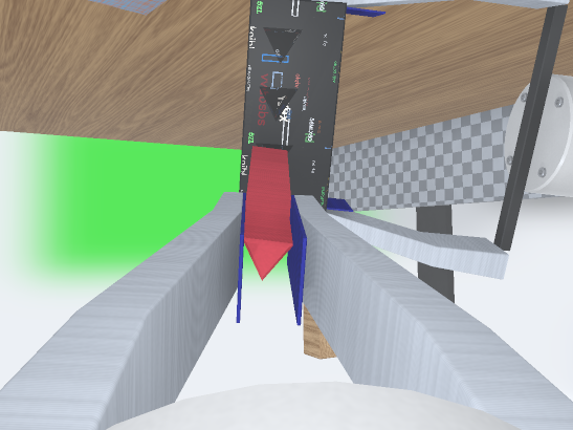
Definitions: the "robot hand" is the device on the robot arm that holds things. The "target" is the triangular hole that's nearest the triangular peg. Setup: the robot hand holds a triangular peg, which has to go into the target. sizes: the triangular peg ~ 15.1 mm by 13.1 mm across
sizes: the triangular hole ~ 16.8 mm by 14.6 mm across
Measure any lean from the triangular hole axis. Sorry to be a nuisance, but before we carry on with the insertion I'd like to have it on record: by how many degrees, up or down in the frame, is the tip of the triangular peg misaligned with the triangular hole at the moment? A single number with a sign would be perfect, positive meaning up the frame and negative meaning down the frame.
+8°

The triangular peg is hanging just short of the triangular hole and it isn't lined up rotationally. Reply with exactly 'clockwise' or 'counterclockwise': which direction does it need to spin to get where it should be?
counterclockwise

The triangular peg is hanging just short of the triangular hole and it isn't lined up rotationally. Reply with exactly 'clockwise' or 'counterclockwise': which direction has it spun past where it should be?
clockwise

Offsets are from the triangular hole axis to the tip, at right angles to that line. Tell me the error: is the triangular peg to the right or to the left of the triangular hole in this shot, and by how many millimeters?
To the left, 2 millimeters

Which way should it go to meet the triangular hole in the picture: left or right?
Right
